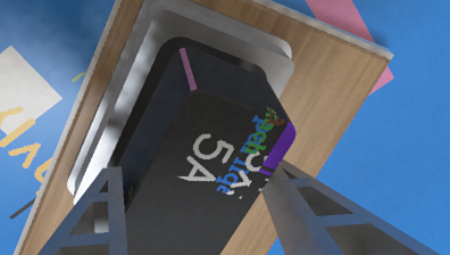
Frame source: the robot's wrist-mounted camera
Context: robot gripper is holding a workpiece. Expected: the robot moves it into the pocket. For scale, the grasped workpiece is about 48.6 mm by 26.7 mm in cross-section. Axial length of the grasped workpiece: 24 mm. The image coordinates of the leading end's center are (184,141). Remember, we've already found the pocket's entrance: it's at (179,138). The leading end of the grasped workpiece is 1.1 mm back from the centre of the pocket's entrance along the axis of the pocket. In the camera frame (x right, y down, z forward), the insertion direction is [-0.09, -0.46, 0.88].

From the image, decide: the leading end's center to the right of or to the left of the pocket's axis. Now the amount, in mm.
Right, 1.0 mm
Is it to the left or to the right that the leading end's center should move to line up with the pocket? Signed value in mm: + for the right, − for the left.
-1.0
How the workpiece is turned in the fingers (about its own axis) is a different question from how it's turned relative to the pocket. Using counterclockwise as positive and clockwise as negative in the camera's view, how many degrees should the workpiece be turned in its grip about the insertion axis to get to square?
+26.0°
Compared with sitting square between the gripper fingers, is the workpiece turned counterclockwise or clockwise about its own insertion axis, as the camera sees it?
Clockwise
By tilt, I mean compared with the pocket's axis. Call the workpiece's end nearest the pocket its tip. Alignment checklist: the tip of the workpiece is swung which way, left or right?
right
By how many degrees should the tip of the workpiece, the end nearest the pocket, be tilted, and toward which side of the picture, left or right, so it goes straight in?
1.7° to the left
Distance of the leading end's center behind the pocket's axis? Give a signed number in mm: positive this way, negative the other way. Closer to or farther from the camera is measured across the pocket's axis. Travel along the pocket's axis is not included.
+0.7
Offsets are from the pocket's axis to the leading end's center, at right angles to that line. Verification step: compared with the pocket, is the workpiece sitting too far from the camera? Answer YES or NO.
YES
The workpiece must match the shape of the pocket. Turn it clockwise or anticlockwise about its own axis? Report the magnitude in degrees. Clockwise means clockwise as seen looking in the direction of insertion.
Anticlockwise, 1.1 degrees
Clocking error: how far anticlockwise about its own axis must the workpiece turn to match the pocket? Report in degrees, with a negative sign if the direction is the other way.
+1.1
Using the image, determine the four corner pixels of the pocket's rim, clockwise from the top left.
(168,29), (274,71), (188,228), (91,199)
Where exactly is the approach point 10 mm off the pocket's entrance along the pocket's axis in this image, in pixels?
(184,158)
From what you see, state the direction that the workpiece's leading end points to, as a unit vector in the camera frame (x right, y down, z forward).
[-0.07, -0.49, 0.87]
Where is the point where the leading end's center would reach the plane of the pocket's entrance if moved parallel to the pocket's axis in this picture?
(183,139)
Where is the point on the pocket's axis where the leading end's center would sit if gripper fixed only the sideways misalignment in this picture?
(179,140)
